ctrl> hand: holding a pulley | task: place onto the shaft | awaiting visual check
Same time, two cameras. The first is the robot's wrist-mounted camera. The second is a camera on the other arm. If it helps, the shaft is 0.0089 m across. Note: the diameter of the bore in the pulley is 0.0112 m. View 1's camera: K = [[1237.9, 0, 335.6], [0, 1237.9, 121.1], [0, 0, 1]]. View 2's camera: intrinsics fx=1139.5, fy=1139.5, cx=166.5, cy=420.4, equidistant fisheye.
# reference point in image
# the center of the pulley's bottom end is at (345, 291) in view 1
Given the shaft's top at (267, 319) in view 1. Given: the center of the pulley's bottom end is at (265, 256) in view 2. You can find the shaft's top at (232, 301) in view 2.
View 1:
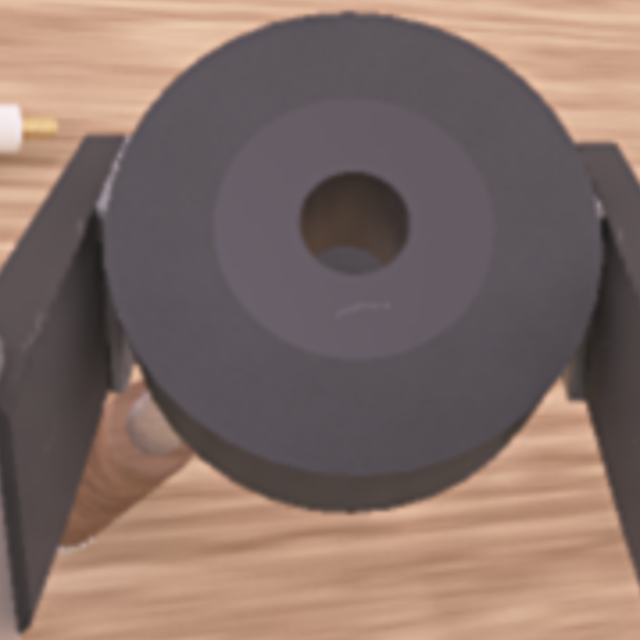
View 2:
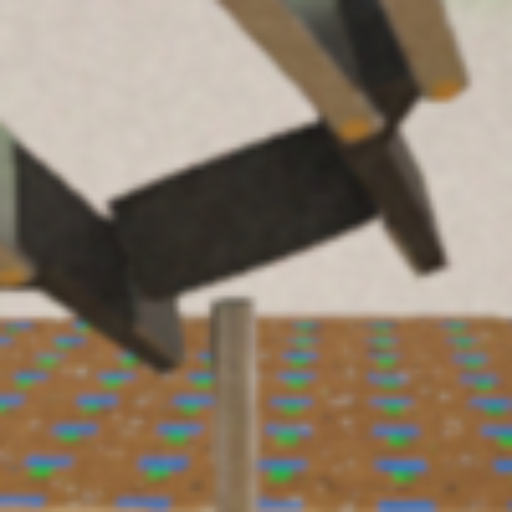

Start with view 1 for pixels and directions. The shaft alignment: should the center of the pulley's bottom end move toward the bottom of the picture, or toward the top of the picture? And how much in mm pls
1.4 mm down
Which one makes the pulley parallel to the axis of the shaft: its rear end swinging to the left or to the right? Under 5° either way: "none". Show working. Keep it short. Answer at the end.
Leading end at (345, 291)
20 mm back along its center line: (354, 225)
If it were straight, that would be at (419, 228)
The difference has a component of 61.7 px to the left
At about 9.15 px/mm, that's 61.7 / 9.15 = 6.7 mm
Its rear end leans asin(6.7 / 20) = 20° that way, so its leading end points to the right
So: Right
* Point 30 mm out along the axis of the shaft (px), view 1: (366, 226)
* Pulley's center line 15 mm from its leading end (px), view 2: (237, 183)
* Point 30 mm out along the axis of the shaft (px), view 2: (227, 145)
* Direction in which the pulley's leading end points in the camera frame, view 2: [0.36, 0.92, 0.17]
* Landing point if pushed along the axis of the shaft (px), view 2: (266, 300)
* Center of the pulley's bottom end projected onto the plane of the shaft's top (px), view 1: (319, 315)
